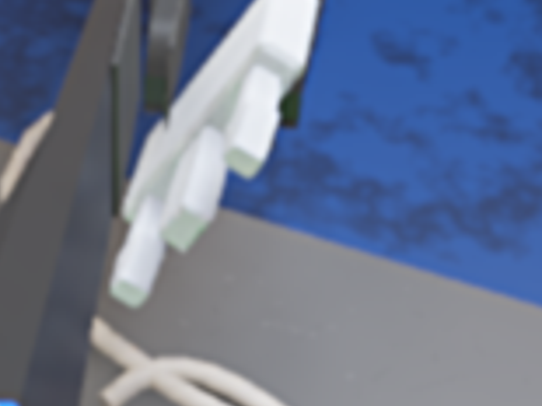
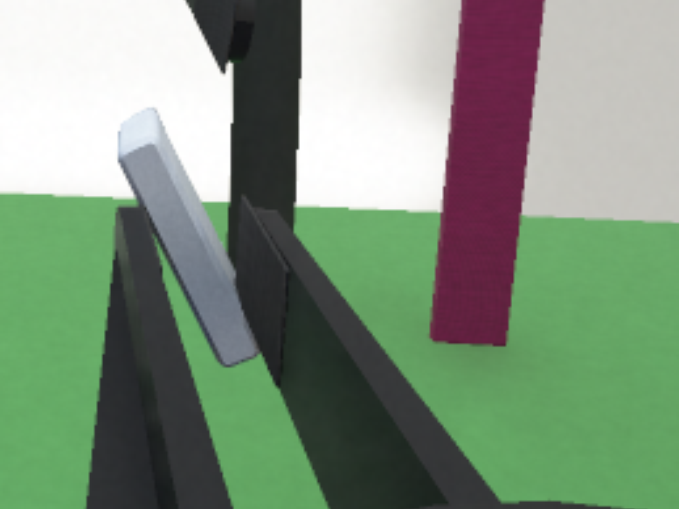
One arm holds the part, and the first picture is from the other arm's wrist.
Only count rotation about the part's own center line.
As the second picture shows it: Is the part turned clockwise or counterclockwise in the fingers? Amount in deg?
Counterclockwise, 28°
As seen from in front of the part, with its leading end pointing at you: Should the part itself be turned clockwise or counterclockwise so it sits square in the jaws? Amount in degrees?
Counterclockwise, 28°
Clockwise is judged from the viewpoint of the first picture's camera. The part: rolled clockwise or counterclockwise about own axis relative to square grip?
Clockwise
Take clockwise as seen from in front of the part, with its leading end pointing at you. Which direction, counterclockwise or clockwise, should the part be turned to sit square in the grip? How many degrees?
Counterclockwise, 28°
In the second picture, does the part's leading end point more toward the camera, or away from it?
Away
